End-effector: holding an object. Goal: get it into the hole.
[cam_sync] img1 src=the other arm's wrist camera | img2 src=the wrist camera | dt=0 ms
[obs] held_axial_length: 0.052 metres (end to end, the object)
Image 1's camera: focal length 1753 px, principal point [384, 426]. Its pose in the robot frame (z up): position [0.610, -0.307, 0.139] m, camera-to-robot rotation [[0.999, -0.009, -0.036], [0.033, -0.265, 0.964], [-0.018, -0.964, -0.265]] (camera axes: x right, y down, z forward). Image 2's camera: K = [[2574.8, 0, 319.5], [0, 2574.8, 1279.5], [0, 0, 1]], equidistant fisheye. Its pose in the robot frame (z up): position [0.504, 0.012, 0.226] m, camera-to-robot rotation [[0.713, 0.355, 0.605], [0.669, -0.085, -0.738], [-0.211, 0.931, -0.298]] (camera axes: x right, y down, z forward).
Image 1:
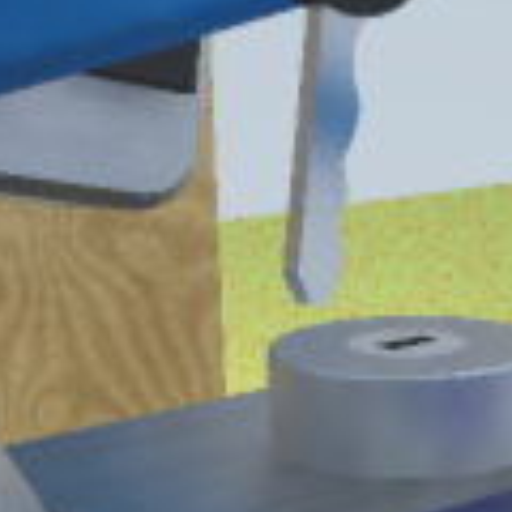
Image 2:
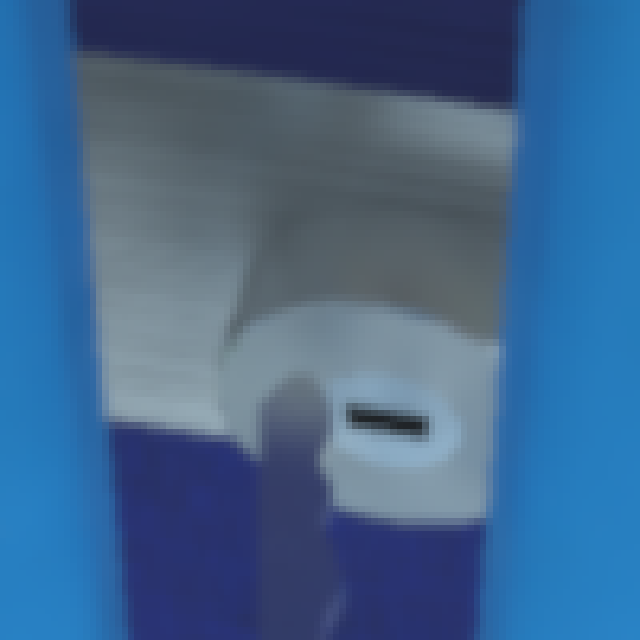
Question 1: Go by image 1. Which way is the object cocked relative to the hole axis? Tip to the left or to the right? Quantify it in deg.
6.8 deg left

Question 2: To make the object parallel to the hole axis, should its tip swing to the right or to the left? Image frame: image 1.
right

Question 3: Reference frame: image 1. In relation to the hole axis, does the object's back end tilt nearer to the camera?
no
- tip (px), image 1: [311, 305]
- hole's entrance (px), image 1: [406, 342]
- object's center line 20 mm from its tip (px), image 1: [329, 113]
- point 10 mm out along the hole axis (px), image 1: [405, 247]
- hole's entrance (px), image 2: [387, 421]
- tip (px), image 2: [300, 387]
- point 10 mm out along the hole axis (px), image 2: [362, 517]
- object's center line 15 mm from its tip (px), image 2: [301, 532]
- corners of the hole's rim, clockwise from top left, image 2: [345, 402], [429, 416], [428, 439], [345, 425]
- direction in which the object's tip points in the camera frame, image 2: [-0.01, -0.93, 0.38]
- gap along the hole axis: 3.8 mm
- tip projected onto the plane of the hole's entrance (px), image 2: [310, 350]
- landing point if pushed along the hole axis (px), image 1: [312, 341]

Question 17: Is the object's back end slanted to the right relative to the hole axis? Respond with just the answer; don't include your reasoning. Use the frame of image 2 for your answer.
yes

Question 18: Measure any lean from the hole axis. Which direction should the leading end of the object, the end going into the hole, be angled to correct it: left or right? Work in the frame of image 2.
right
